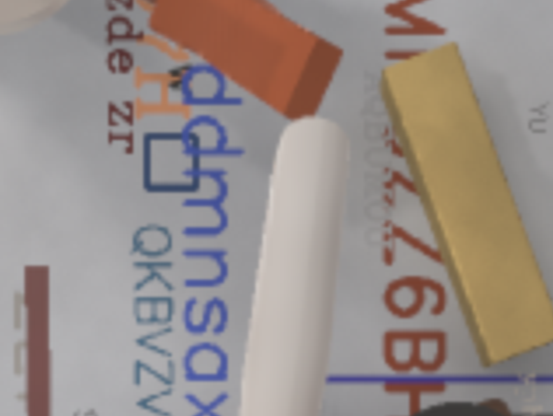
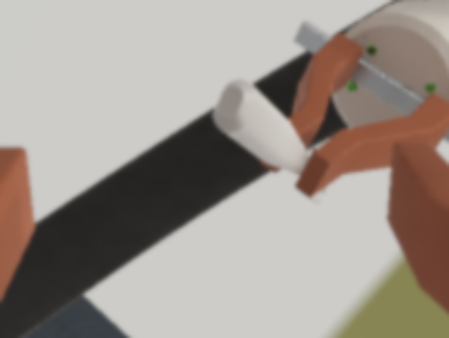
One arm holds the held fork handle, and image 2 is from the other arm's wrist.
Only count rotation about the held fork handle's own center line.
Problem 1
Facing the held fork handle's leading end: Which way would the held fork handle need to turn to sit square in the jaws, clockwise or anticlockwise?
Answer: clockwise
